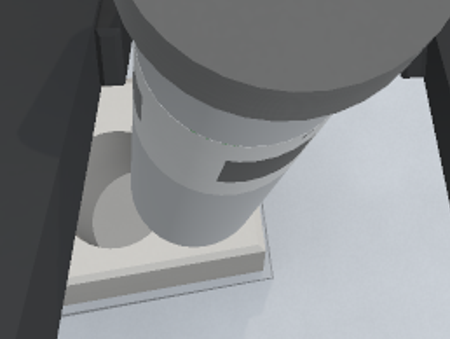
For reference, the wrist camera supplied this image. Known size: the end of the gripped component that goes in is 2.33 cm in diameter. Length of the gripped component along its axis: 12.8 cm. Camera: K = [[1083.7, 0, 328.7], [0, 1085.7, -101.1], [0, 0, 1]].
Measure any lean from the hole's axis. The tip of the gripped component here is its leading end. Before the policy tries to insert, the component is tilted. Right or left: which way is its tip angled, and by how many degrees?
Left, 6 degrees
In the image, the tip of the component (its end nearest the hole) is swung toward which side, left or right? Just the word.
left
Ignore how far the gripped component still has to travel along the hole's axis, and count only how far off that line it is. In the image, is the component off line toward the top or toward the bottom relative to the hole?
Toward the bottom
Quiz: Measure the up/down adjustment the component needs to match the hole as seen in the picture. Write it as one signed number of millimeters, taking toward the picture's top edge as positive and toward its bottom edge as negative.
+4 mm
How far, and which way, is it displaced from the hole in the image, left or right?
20 mm right
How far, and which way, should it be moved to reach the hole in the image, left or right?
20 mm left
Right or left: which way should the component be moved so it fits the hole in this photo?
left
